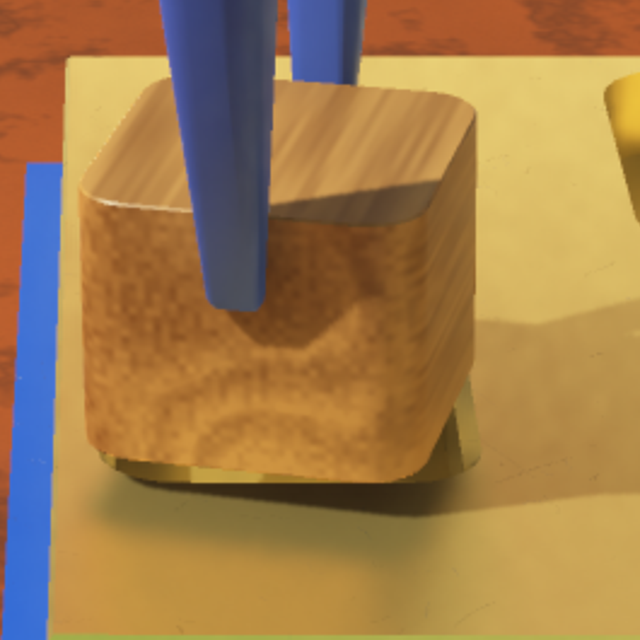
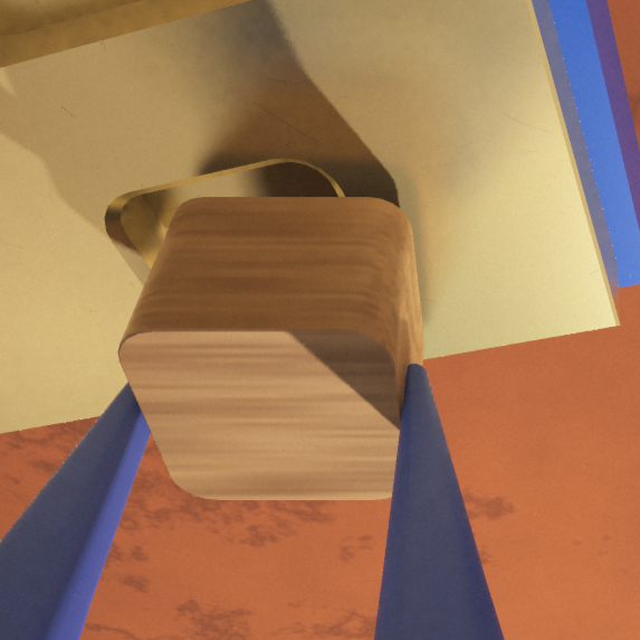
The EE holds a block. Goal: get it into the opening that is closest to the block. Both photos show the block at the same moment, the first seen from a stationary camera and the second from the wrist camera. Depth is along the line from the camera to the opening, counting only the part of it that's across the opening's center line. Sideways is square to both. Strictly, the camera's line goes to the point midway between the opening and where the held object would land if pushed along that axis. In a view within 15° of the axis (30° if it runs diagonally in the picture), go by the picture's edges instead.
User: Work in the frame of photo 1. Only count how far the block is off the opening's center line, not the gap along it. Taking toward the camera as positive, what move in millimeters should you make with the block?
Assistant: -10.0 mm
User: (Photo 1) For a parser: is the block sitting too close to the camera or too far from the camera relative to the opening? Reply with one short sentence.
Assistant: It is too close to the camera.
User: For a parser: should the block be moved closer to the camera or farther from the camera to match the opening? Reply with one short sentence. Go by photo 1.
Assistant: It should be moved farther from the camera.
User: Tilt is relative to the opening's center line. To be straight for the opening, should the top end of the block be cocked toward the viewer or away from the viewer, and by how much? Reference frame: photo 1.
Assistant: Away from the viewer, 2°
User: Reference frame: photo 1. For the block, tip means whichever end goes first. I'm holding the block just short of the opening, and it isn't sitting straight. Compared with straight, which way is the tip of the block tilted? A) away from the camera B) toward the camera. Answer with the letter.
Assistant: A
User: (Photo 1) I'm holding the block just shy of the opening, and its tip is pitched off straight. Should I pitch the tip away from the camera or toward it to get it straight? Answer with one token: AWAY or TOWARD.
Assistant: TOWARD
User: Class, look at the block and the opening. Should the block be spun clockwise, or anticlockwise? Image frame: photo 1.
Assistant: anticlockwise
